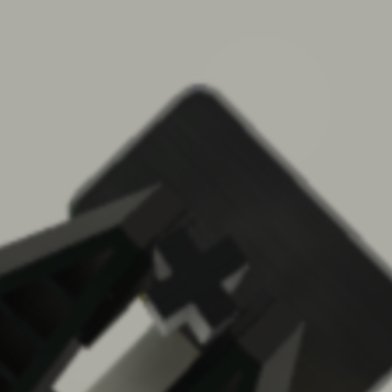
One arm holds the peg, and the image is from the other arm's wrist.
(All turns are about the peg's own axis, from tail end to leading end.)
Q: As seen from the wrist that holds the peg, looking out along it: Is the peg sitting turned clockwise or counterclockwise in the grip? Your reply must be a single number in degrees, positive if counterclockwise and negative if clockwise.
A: 11.8
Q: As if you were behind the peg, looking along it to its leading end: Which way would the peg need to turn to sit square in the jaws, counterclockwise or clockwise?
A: Clockwise
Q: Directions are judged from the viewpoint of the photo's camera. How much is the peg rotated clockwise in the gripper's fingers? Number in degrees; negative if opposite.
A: 11.8
